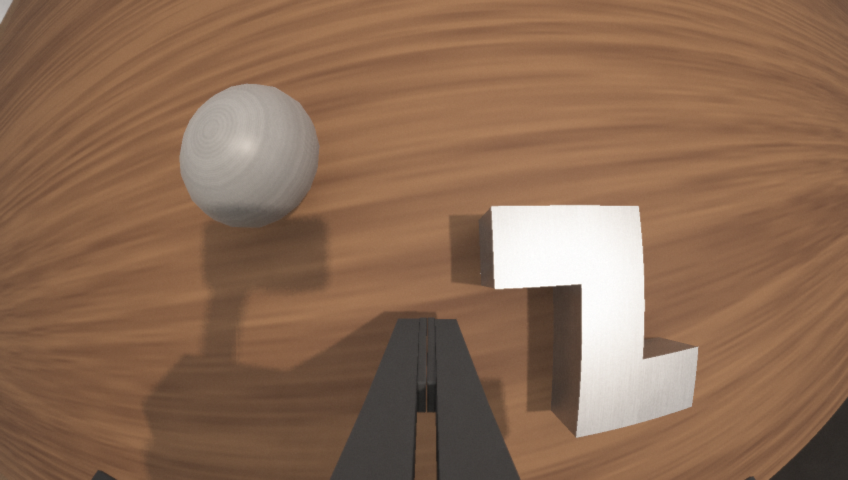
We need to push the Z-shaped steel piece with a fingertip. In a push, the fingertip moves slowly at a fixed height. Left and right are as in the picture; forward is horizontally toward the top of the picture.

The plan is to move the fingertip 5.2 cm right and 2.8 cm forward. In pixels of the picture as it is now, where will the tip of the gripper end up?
(583, 240)

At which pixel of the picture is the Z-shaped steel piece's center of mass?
(596, 319)

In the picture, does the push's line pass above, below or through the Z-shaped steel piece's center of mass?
Above it

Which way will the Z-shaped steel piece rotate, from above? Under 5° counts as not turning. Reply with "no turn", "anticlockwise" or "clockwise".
clockwise
